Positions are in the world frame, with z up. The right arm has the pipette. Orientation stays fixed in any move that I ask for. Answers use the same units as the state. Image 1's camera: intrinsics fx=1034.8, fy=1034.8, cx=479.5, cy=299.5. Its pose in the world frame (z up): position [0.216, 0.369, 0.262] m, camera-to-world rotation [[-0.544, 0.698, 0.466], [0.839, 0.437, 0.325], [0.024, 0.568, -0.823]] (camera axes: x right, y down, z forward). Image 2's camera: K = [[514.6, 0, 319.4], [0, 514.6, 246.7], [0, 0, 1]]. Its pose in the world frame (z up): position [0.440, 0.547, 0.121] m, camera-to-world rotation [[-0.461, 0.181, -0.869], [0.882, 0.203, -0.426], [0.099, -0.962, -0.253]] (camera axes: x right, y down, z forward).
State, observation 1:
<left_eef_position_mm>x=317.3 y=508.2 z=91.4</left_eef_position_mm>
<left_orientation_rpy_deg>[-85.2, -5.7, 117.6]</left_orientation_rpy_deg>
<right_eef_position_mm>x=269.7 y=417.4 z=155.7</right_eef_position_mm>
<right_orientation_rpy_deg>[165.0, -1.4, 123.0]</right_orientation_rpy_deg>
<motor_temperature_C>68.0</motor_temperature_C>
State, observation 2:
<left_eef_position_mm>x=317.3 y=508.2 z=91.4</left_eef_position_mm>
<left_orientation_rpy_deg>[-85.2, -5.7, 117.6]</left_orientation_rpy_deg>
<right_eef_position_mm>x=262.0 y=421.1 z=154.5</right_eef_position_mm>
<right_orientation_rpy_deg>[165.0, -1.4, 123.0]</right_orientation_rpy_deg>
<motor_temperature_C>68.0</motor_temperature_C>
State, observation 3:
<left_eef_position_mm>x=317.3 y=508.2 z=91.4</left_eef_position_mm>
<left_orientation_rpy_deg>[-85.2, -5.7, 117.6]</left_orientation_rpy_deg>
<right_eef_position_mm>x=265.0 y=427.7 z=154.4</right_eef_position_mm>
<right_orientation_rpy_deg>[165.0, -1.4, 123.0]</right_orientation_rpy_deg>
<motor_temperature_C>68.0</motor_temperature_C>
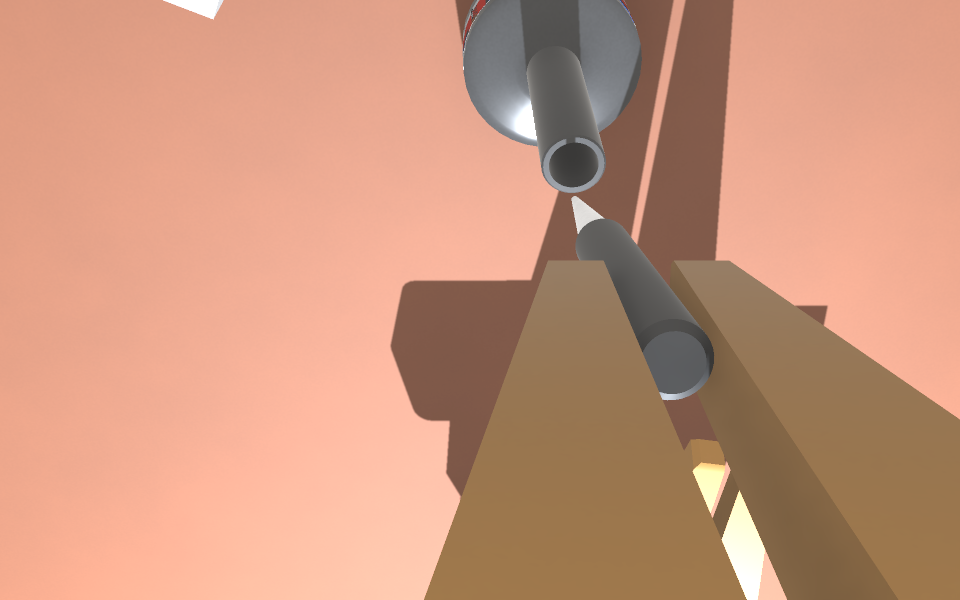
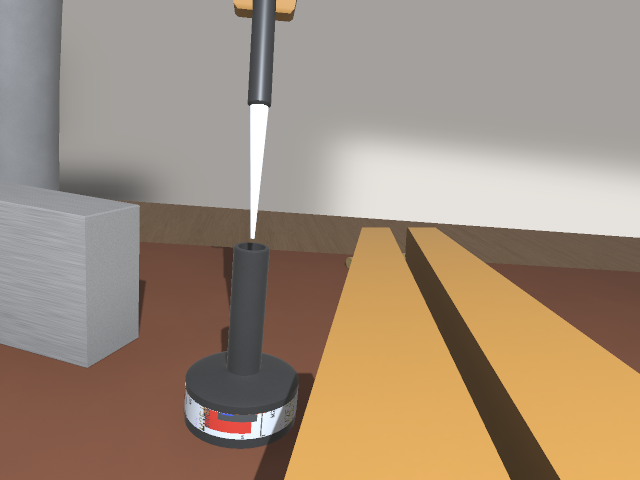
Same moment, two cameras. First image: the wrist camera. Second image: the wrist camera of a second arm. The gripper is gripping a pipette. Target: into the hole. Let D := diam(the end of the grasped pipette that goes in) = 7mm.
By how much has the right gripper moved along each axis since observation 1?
x=-4.7 y=10.3 z=-1.3
